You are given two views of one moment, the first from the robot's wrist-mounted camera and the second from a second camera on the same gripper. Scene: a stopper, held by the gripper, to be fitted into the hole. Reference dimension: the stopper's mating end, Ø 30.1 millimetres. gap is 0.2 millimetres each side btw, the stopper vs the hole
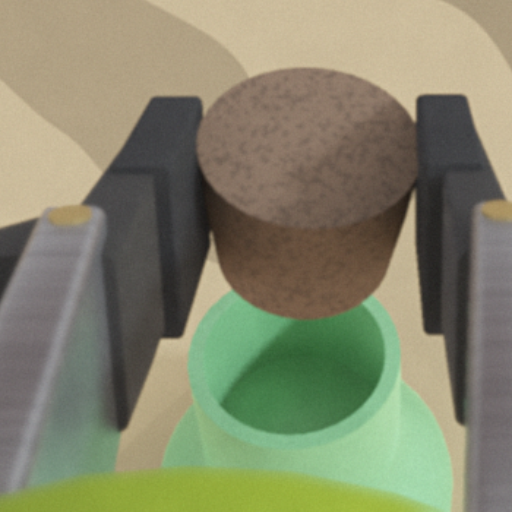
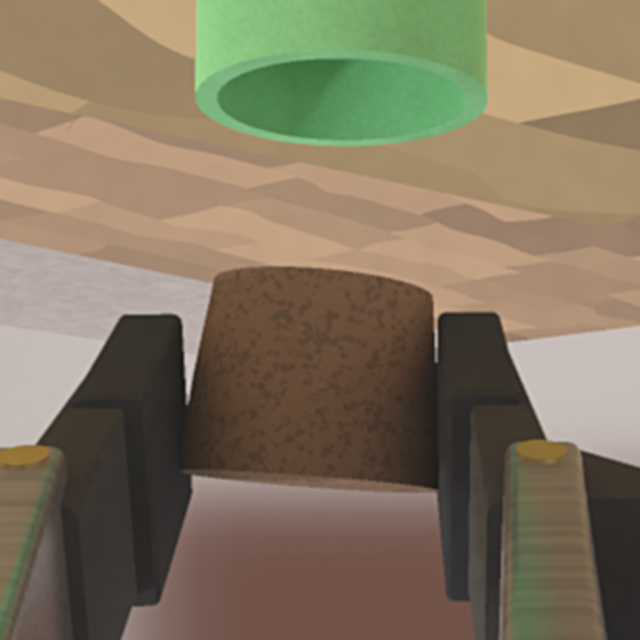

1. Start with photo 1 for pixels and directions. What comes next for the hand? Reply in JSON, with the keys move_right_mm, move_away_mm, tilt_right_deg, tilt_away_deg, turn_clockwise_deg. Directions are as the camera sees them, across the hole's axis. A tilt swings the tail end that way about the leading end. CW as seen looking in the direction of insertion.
{"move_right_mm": -3.0, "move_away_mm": -4.5, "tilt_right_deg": -5, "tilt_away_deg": 0, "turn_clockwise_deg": 0}
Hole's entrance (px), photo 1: (294, 354)
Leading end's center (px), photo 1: (304, 248)
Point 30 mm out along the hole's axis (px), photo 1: (284, 241)
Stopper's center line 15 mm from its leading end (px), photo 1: (308, 184)
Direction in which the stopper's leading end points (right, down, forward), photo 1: [-0.10, 0.68, 0.72]
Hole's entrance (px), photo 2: (342, 102)
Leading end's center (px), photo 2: (324, 289)
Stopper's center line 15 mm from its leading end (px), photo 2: (314, 410)
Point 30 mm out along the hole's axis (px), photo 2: (343, 345)
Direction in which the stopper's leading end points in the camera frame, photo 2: [0.07, -0.99, 0.11]
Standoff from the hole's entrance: 22.2 mm
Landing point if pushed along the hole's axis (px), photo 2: (323, 115)
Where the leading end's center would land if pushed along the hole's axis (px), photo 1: (310, 330)
